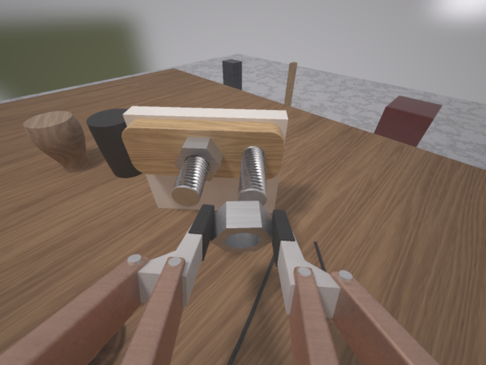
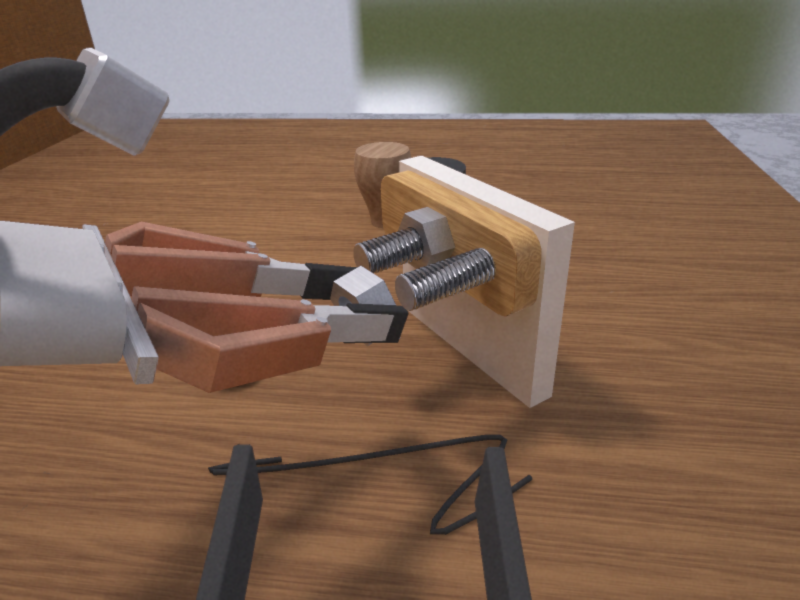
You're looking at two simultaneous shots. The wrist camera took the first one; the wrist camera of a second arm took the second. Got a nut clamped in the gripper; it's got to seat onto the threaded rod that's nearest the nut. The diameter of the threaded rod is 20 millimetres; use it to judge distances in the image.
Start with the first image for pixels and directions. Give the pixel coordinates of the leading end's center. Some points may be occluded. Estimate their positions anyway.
(241, 215)

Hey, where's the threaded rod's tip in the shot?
(252, 200)

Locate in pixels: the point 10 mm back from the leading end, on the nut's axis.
(242, 229)

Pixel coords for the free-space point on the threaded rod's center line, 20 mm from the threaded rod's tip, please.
(251, 224)

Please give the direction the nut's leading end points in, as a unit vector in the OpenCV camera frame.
[-0.05, -0.77, 0.64]

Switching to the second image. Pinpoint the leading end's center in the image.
(377, 297)

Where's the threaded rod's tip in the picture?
(404, 293)

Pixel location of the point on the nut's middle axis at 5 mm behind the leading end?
(369, 302)

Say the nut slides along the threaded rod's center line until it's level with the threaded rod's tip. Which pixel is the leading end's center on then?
(397, 290)

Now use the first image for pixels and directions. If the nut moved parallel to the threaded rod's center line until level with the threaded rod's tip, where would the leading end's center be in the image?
(242, 201)

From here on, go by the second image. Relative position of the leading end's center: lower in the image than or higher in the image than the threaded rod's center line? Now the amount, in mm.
higher, 2 mm

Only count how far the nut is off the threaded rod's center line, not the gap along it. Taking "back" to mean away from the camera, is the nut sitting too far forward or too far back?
too far back

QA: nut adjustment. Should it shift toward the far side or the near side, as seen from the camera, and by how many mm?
Near side, 6 mm

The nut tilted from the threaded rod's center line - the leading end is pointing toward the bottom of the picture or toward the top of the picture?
up

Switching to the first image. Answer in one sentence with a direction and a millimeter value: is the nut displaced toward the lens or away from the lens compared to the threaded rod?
It is displaced 2 mm away from the lens.

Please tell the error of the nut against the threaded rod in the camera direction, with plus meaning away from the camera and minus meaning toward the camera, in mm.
+2 mm
